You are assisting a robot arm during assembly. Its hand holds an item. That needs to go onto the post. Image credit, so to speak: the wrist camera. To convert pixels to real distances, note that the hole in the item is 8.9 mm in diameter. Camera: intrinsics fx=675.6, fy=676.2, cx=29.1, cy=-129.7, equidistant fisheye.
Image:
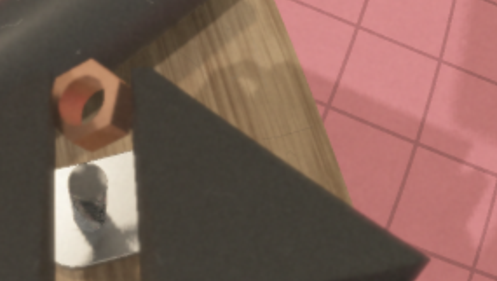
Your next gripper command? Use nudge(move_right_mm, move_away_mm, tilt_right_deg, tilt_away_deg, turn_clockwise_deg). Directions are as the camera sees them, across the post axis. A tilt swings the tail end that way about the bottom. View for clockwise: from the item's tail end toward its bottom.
nudge(-3.3, -6.9, 31, 0, 0)
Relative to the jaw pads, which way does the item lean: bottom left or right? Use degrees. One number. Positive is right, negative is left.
31
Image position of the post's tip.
[87, 181]
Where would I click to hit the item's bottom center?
[102, 112]
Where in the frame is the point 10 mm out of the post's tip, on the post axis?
[86, 165]
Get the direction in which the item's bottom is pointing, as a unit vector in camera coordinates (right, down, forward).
[0.59, 0.55, 0.59]
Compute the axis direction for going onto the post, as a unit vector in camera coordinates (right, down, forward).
[0.09, 0.67, 0.73]
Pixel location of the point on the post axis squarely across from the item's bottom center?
[85, 150]
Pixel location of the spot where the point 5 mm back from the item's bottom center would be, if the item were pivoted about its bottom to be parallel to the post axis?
[102, 101]
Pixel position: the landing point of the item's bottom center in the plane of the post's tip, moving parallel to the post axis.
[103, 147]
